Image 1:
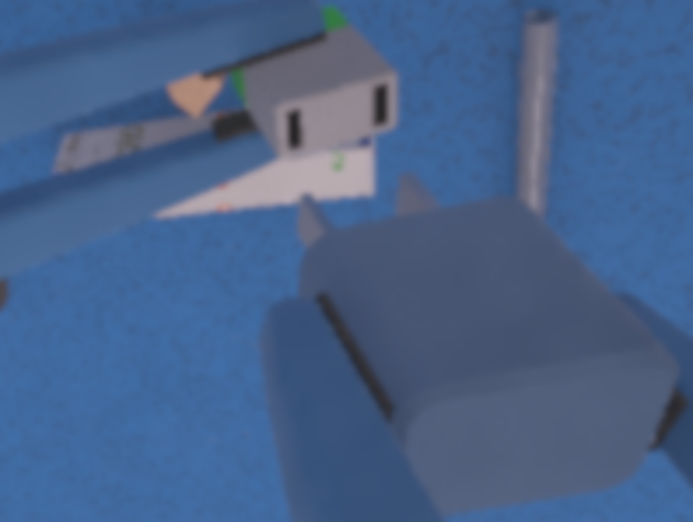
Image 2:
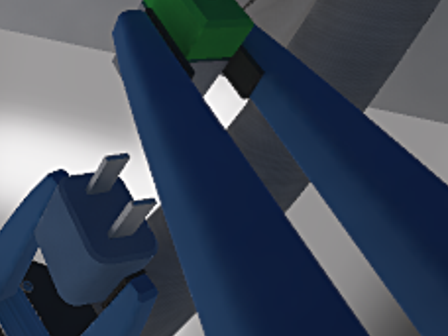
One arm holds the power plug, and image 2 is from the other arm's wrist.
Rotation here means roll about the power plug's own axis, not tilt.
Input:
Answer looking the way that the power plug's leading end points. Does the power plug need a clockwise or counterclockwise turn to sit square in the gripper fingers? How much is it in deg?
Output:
clockwise, 13°
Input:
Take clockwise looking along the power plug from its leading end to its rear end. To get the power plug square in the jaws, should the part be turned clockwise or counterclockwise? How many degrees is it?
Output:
counterclockwise, 13°
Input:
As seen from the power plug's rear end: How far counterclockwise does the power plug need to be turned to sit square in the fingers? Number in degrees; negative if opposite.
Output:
-13
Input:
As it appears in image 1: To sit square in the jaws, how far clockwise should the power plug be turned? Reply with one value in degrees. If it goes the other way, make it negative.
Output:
13
